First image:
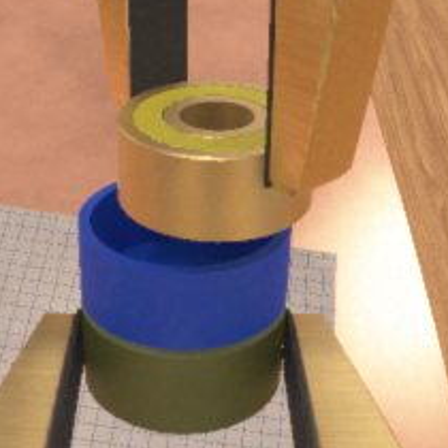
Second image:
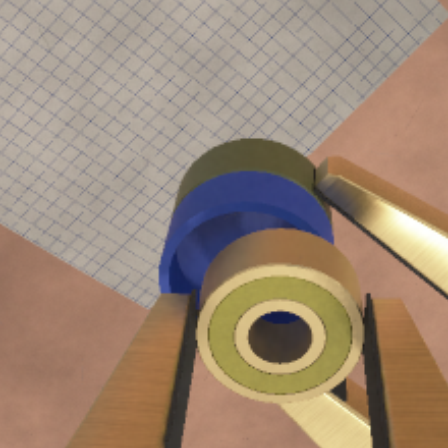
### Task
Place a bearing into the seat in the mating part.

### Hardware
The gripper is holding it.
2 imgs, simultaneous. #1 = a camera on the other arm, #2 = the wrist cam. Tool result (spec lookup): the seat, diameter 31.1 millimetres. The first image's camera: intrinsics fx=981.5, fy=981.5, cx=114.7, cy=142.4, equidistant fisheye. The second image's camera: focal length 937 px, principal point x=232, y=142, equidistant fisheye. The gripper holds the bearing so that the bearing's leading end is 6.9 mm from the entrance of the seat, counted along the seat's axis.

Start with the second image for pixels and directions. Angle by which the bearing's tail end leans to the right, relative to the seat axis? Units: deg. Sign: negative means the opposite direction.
0

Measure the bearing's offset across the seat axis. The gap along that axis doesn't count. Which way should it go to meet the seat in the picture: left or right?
Left

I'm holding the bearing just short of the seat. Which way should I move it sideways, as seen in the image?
Left.

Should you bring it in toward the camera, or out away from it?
Out away from it

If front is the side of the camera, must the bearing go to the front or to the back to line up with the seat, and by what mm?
To the back, 0.8 mm.
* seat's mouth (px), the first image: x=184, y=217
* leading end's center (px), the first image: x=215, y=192
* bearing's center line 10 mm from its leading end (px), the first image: x=216, y=133
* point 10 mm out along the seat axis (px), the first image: x=185, y=161
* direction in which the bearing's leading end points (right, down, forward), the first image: [0.02, 0.91, 0.41]
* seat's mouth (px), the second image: x=247, y=281
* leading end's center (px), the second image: x=280, y=299
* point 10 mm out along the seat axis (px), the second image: x=245, y=309
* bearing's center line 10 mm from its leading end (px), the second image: x=280, y=328
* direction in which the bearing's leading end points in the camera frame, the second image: [0.05, -0.38, 0.92]
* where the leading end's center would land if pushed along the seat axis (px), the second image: x=281, y=280
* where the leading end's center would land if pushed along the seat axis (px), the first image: x=214, y=231
